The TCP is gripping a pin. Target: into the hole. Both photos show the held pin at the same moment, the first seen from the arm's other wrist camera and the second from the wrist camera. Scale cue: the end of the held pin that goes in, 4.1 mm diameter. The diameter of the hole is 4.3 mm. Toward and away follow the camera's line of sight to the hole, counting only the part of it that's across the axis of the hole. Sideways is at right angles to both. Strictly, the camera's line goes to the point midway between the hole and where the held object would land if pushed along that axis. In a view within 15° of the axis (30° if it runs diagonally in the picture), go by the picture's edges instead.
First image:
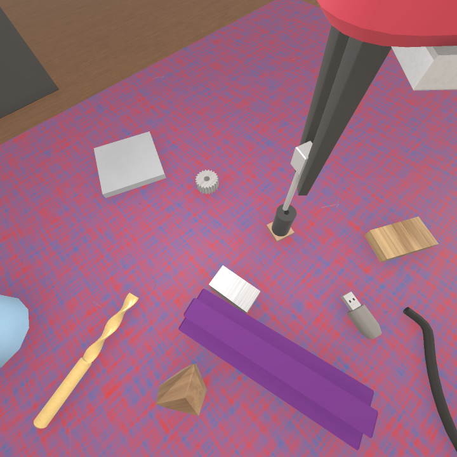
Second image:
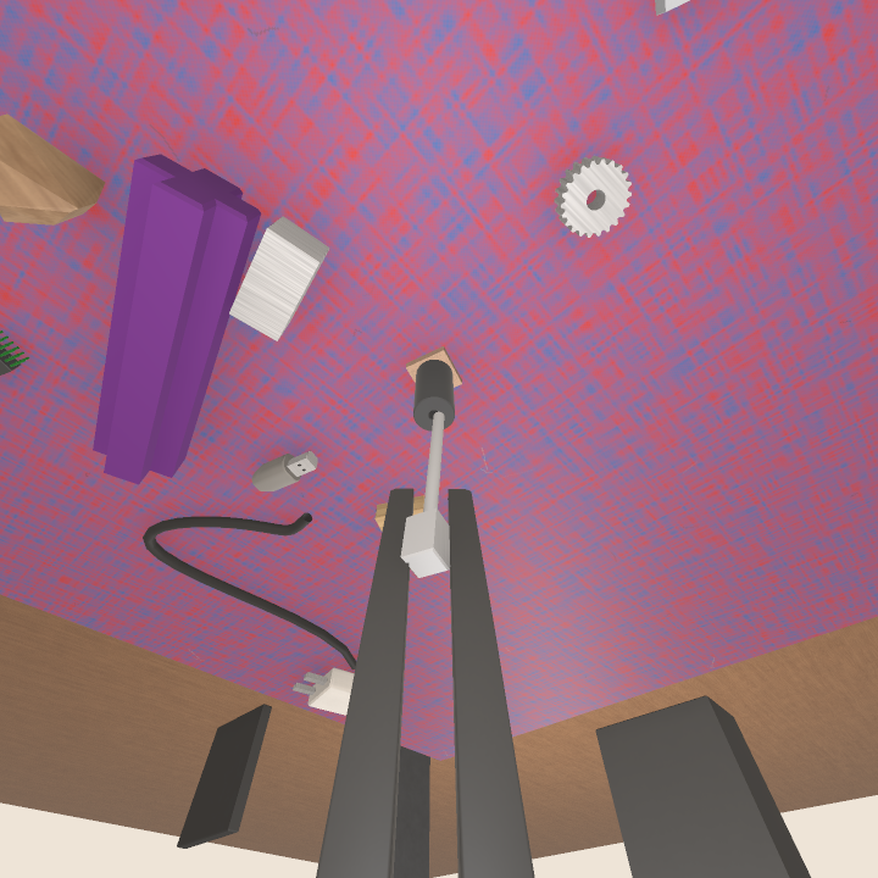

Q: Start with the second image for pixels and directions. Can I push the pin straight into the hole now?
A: No. Swing the pin's tail end 3.2 deg right, pivoting on its leading end. Shift the pin 1.9 mm left and 1.5 mm farther from the camera. Then slide it straight in.
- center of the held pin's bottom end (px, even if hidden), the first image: (285, 208)
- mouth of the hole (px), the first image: (286, 212)
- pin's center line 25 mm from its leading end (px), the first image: (291, 192)
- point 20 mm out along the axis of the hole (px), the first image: (291, 198)
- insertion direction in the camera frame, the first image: [0.04, 0.43, 0.90]
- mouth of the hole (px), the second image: (434, 415)
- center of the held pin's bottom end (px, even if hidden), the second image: (439, 415)
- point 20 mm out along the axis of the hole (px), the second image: (433, 447)
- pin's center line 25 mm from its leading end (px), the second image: (435, 457)
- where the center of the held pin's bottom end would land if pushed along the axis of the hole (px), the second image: (439, 411)
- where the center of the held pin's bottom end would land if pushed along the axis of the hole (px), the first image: (284, 210)
